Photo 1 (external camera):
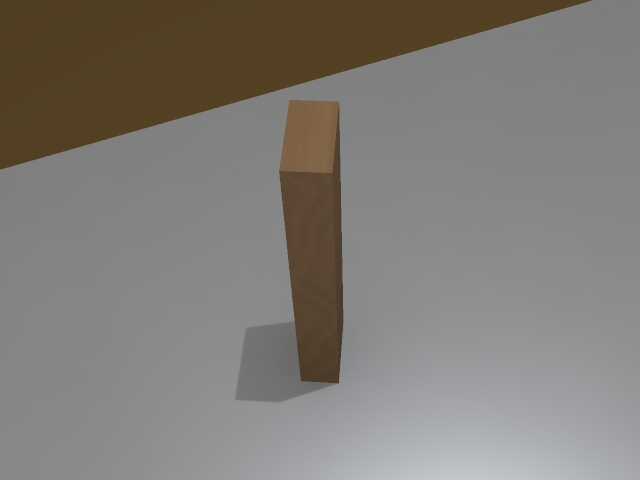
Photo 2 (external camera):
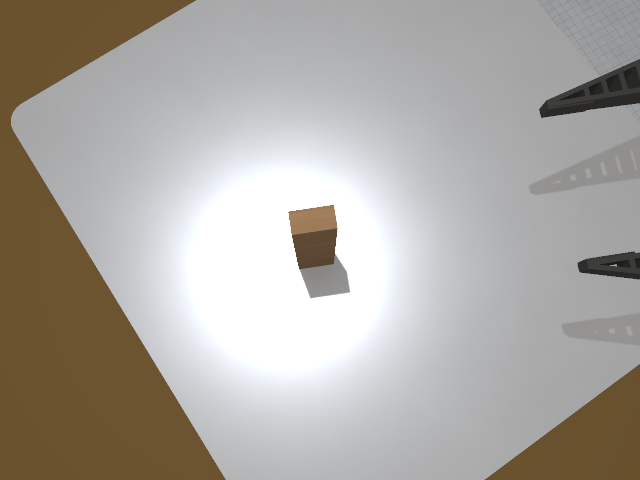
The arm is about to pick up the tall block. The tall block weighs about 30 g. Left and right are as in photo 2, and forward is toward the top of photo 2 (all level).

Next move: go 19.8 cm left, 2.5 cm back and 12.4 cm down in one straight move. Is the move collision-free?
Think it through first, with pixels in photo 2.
Path of the gripper's tip: (562, 185) to (251, 263)
Height above the table: 12.9 cm to 0.4 cm
After 18.0 cm, the body of the gripper hits the table at (478, 231).
Answer: No
